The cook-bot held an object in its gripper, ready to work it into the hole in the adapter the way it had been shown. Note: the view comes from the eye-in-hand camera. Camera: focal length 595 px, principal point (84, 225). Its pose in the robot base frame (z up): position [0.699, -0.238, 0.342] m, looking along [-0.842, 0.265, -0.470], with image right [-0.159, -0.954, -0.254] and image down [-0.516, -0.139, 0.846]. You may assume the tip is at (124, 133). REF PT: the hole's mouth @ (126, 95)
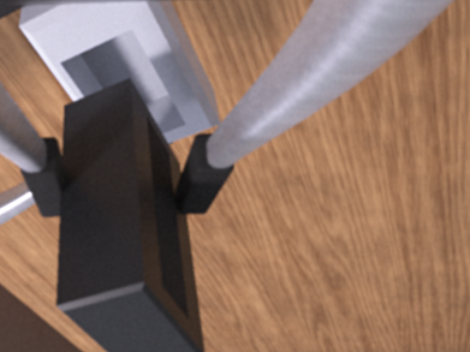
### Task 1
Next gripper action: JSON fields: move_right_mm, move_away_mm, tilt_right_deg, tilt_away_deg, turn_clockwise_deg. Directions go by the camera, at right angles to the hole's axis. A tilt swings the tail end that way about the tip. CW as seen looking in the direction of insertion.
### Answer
{"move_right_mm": 0.7, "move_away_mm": -2.8, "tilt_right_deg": 0, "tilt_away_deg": 0, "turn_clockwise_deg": -1}
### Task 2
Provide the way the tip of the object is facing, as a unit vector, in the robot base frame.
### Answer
[-0.12, 0.27, -0.96]
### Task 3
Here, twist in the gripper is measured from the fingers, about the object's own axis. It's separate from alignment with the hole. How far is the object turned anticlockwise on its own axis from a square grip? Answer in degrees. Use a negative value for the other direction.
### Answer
26
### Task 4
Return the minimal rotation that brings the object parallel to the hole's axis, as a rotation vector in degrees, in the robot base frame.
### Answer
[0, 0, 0]
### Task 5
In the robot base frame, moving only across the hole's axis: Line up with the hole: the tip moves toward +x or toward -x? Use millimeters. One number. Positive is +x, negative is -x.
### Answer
2.7
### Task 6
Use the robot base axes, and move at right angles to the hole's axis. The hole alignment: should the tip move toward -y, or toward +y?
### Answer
-y
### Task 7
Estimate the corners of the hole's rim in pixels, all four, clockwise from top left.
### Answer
(59, 62), (131, 28), (186, 124), (121, 149)
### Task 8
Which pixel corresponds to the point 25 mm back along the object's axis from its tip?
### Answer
(129, 209)
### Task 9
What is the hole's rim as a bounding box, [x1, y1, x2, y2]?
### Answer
[59, 28, 186, 149]
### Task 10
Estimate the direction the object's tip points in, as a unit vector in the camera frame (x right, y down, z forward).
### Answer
[0.01, -0.78, 0.62]
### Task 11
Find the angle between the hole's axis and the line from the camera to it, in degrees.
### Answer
39
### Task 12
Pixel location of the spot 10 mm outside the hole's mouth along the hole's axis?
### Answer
(127, 121)
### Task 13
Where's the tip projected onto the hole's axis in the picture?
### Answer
(127, 125)
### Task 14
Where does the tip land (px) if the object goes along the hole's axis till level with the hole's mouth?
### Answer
(123, 103)
